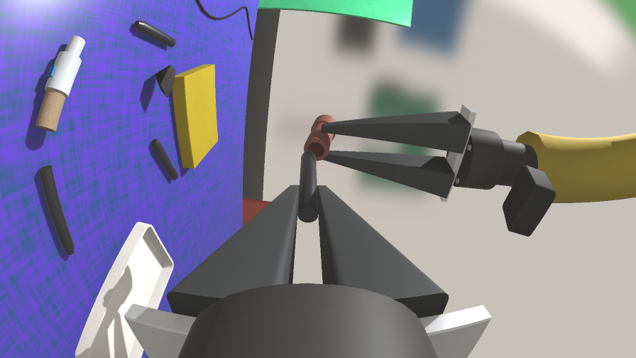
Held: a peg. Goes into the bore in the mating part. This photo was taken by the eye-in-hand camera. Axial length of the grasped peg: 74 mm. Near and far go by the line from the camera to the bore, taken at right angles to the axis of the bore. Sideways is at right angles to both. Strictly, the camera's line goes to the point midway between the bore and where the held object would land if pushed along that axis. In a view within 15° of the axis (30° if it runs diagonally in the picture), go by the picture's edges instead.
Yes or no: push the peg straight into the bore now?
No. Tilt the peg's back end 11° left and 4° farther from the camera, pivoting on its tip. Move the peg 4.3 mm right and 5.4 mm closer to the camera. Then push it straight in.
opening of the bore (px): (315, 149)
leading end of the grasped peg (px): (308, 153)
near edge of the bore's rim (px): (318, 143)
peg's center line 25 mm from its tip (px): (308, 170)
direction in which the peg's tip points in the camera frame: [-0.03, -0.56, 0.83]
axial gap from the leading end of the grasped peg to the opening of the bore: 0.9 mm
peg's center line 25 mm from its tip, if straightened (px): (301, 169)
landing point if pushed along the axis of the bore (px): (308, 153)
